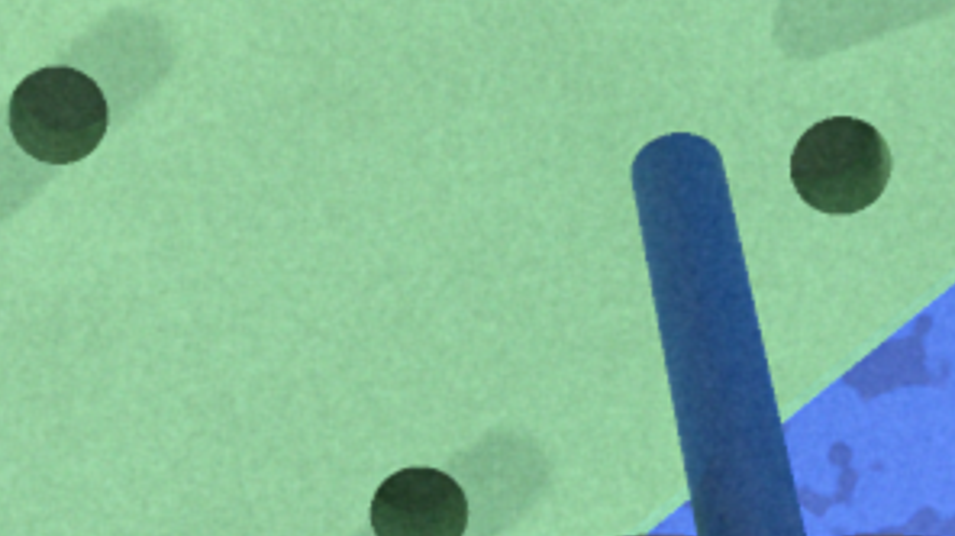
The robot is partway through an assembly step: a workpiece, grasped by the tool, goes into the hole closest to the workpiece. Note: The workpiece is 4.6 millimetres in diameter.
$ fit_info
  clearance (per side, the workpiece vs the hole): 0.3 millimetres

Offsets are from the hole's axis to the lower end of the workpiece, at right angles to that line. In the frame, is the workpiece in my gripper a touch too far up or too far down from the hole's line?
up
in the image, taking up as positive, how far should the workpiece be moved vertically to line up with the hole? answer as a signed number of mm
-1.6 mm
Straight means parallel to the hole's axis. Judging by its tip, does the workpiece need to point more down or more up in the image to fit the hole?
down
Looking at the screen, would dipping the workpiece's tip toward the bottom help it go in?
Yes
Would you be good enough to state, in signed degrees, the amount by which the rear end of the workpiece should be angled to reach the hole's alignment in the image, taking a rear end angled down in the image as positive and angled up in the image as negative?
-23°
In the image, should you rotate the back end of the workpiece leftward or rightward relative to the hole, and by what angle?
Leftward, 2°
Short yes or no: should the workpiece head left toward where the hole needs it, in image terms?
No
